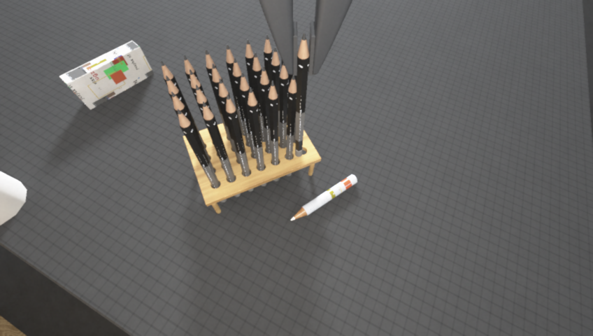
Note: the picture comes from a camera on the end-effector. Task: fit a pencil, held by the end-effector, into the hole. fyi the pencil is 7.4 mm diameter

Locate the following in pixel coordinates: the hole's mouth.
(302, 150)

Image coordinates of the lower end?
(298, 153)

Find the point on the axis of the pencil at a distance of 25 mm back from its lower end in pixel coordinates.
(299, 142)

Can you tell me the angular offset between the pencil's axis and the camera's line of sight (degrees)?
24

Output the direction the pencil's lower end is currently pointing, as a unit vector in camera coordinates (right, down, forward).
[-0.01, 0.36, 0.93]

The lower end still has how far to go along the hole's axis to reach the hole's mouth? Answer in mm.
7.6 mm

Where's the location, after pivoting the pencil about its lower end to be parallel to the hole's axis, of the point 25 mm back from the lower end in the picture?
(300, 139)

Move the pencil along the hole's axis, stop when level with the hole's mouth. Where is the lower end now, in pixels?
(298, 157)

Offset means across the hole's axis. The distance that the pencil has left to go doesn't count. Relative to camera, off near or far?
Near

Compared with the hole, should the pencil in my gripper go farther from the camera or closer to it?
It should go farther from the camera.

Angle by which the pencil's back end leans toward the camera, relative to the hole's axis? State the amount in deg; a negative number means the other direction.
8

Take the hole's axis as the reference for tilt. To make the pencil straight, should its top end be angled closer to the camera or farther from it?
It should be angled farther from the camera.

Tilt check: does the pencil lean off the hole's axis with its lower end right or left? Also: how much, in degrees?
1° right
